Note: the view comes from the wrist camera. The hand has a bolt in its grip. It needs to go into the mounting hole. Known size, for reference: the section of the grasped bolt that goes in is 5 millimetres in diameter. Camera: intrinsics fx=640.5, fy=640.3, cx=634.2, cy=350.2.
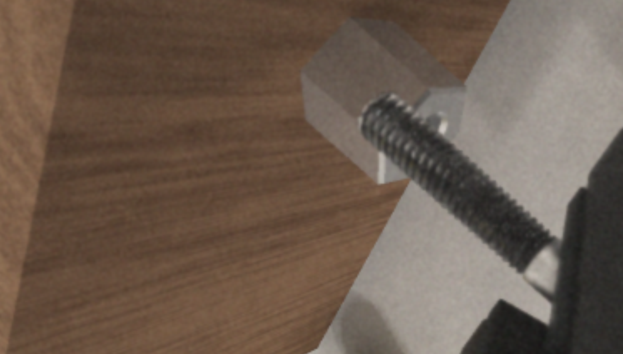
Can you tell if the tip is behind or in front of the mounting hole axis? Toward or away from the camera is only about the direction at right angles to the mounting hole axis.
in front

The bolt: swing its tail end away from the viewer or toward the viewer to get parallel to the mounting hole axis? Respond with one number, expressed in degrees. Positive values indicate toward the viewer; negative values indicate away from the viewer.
0

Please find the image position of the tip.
(377,112)

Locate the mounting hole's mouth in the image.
(425,137)

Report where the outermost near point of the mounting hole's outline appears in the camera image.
(416,129)

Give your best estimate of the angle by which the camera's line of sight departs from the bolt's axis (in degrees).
63°

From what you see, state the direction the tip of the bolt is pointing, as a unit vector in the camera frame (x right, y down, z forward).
[-0.75, -0.67, -0.03]

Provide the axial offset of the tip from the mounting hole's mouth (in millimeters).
0.2 mm

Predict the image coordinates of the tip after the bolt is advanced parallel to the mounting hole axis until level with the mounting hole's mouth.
(376,111)

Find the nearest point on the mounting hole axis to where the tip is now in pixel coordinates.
(426,138)
